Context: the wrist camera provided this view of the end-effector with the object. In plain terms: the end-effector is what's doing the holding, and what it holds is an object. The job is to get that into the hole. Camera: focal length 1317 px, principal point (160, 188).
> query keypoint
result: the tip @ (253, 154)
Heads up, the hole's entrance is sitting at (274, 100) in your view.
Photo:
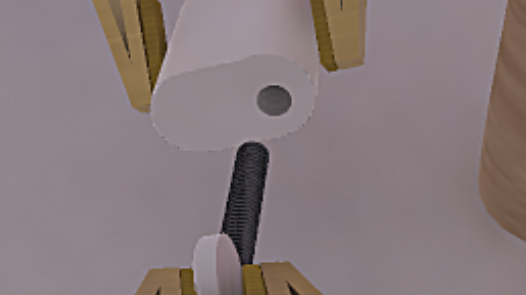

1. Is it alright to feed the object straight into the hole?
Not yet. Tilt the object's tail end 4° toward the camera, pivoting on its tip. Move the object 1.8 mm right and 3.9 mm toward the camera. Then guide it straight in.

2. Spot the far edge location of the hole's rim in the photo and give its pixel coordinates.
(271, 115)

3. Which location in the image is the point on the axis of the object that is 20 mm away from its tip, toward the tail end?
(238, 236)

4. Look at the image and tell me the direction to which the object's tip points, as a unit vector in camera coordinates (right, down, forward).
[0.16, -0.57, 0.81]

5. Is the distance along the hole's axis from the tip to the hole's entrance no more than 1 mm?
no

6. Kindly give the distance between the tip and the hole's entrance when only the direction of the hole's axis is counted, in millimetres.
10.3

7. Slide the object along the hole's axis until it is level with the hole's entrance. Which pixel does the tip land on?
(259, 121)

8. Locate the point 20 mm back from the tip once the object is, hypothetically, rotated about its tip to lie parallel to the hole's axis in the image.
(240, 229)

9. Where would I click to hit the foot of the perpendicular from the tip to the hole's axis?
(268, 133)

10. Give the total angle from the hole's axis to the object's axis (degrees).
4
